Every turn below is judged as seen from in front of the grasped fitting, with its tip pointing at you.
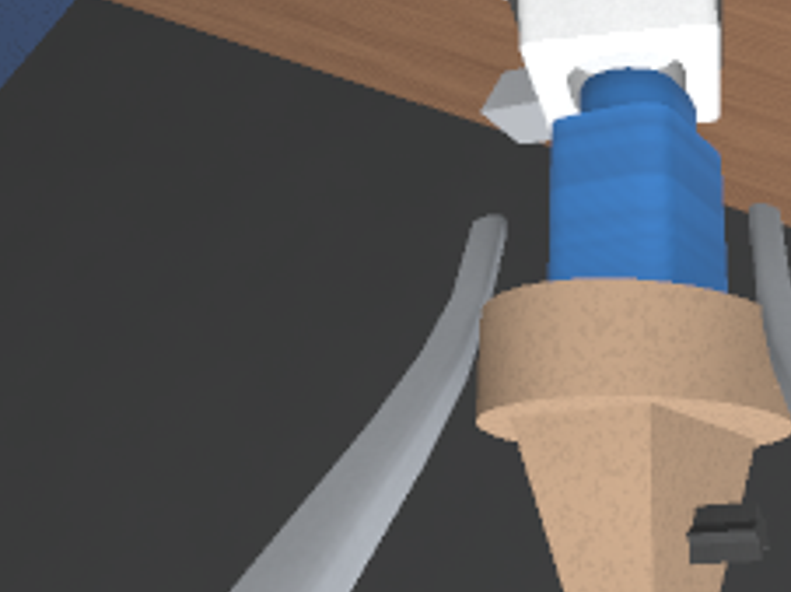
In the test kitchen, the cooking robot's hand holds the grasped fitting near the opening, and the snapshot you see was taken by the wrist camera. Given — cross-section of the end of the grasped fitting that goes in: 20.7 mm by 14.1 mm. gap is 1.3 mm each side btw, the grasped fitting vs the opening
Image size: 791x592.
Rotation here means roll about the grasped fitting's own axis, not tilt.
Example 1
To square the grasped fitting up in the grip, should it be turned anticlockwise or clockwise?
Anticlockwise

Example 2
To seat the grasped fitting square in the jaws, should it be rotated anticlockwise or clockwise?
Anticlockwise

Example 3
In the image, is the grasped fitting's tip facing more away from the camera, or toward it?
Away
